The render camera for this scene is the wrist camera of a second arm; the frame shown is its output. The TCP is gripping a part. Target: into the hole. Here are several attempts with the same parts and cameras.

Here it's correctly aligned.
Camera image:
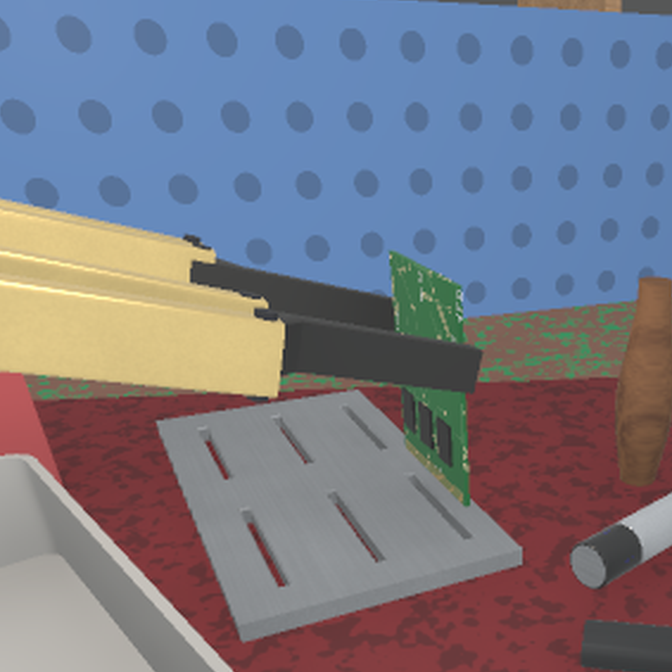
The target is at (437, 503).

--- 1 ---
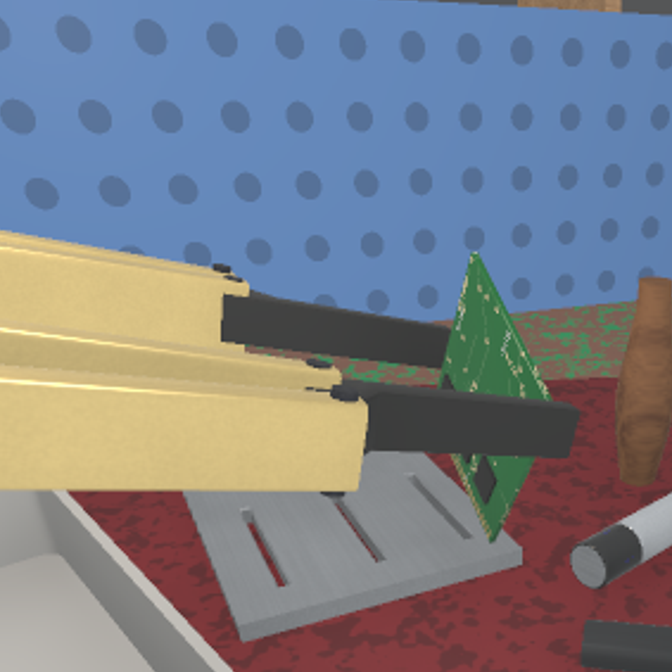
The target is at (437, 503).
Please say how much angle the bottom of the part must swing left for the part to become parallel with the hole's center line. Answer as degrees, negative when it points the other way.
-12
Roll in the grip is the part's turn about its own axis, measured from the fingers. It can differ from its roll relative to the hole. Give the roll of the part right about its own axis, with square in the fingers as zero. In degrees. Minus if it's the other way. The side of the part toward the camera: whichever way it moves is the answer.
0
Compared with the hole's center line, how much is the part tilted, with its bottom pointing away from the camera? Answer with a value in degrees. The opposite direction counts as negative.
31

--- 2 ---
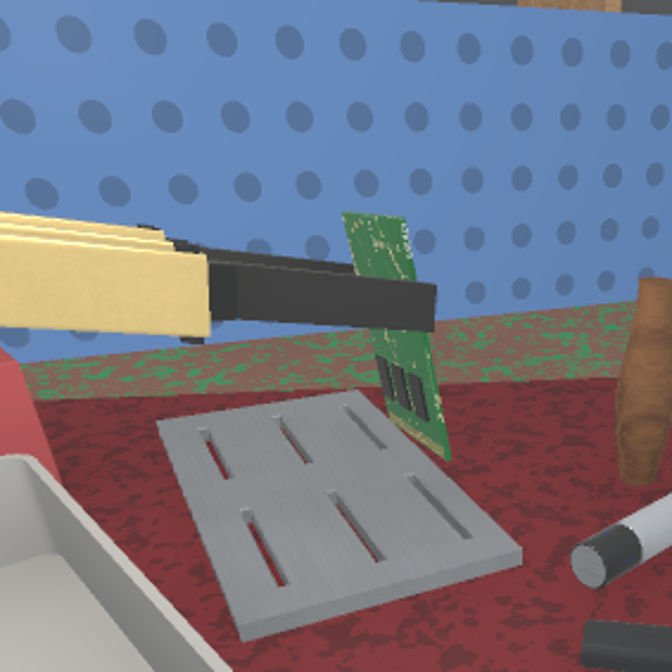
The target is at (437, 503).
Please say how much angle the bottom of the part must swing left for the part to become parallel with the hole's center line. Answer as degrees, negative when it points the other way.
8
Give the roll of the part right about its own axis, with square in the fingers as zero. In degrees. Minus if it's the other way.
0
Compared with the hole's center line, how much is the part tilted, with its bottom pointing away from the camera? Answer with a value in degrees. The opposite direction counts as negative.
-4

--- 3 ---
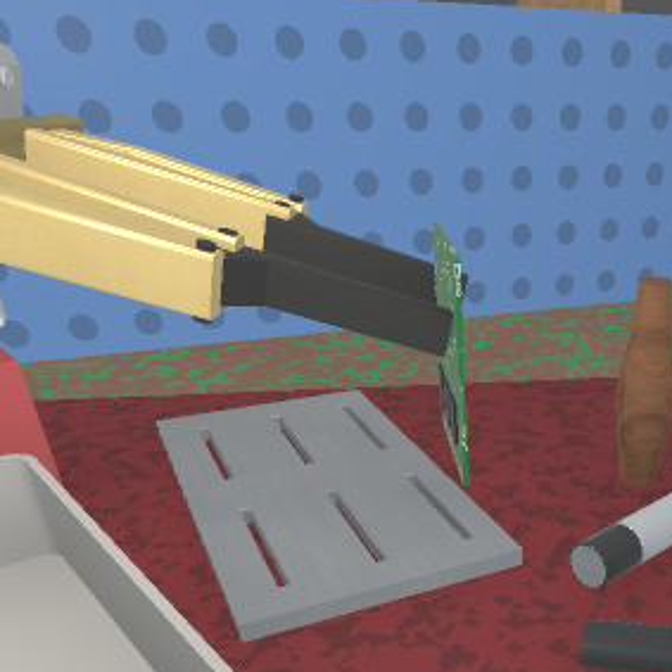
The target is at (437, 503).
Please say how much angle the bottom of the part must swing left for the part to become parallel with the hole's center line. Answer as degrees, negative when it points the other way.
0
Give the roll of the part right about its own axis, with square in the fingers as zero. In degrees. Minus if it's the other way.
13
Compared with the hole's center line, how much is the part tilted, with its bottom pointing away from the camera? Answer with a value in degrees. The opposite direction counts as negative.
0

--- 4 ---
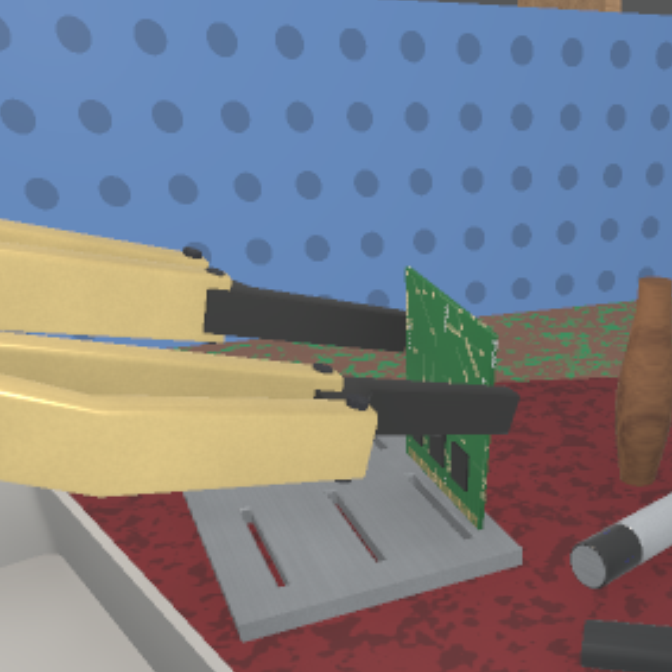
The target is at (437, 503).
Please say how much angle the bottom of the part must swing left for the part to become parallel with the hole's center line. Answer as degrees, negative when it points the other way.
-4
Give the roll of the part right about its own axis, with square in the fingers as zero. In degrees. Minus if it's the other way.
-4
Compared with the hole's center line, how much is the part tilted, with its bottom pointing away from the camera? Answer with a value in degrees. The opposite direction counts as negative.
8

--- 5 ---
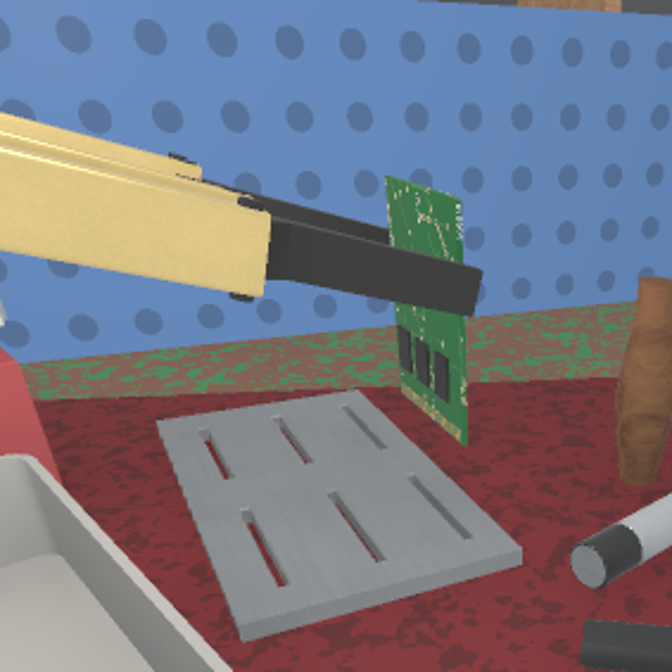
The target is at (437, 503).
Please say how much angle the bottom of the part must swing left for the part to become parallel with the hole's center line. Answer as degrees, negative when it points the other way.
-1
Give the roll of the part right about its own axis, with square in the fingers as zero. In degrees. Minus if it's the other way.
0
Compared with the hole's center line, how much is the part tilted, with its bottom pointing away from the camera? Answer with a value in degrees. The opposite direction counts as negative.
0

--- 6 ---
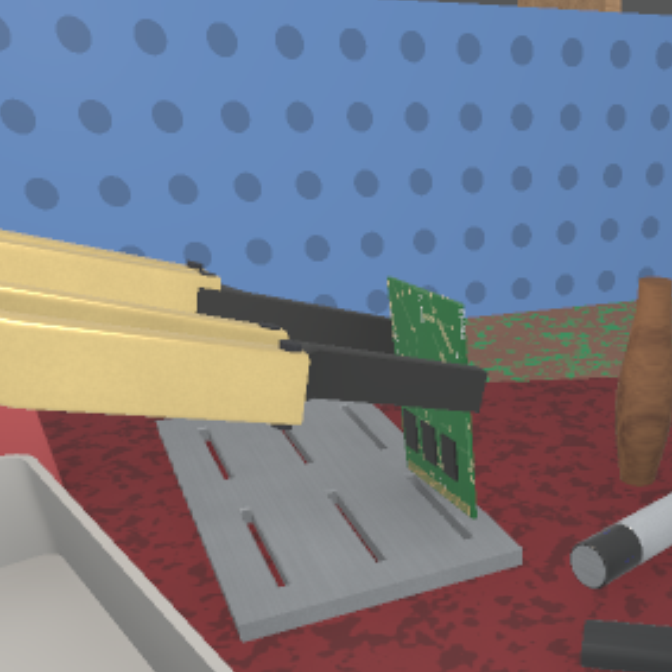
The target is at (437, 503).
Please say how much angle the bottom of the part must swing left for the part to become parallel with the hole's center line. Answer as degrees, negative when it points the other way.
1
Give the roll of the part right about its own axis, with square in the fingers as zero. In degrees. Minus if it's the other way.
0
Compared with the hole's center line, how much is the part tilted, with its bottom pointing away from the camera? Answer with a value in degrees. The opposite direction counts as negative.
-3

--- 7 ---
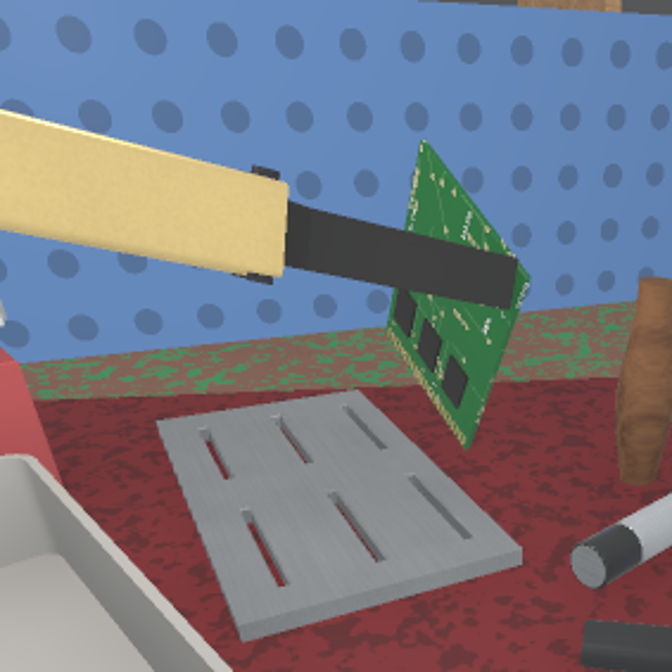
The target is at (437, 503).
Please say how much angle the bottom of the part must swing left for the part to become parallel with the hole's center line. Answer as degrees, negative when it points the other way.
-13
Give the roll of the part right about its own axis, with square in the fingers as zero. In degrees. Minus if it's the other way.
11
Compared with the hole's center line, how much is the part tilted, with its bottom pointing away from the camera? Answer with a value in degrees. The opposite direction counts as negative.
28
